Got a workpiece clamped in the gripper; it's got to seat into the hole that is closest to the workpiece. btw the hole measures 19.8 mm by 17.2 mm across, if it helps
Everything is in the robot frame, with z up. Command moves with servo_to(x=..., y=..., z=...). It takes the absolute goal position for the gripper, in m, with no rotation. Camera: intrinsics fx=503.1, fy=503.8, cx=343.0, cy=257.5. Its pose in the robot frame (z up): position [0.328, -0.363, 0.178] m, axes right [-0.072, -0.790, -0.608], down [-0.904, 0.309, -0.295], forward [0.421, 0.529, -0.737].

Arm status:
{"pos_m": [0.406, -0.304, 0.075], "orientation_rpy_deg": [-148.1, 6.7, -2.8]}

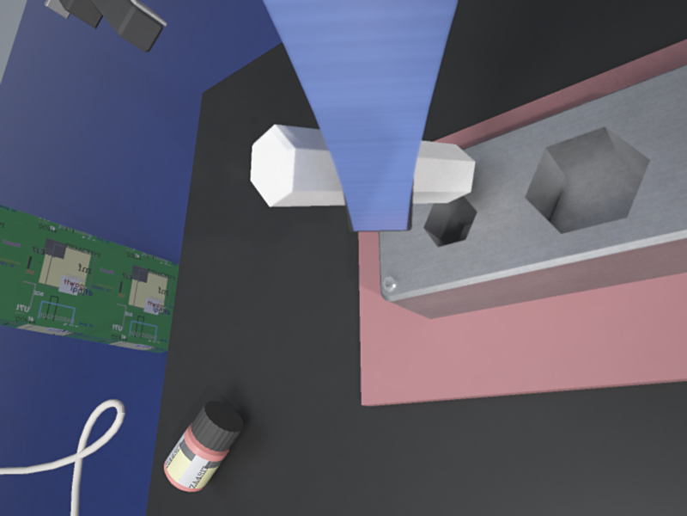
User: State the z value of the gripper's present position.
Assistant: 0.075 m

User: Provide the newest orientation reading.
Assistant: [-148.1, 6.7, -2.8]

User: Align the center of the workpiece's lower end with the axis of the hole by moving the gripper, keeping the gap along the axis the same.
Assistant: servo_to(x=0.394, y=-0.297, z=0.075)
